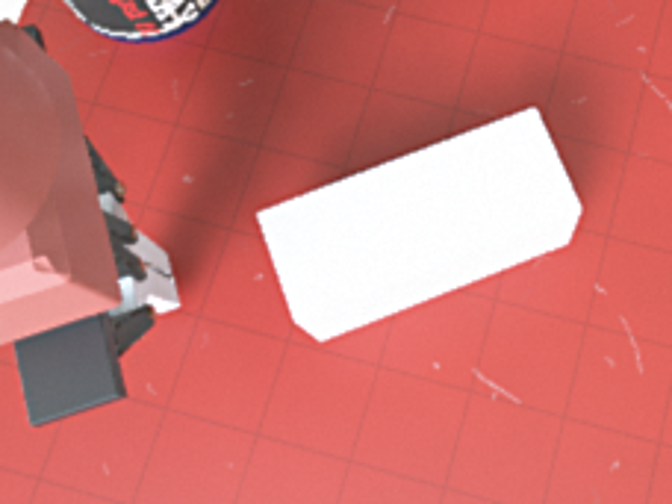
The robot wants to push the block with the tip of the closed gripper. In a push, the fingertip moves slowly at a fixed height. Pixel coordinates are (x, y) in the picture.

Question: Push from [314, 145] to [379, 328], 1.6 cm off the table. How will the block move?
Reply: It slides, and turns counterclockwise by about 50° (seen from above).
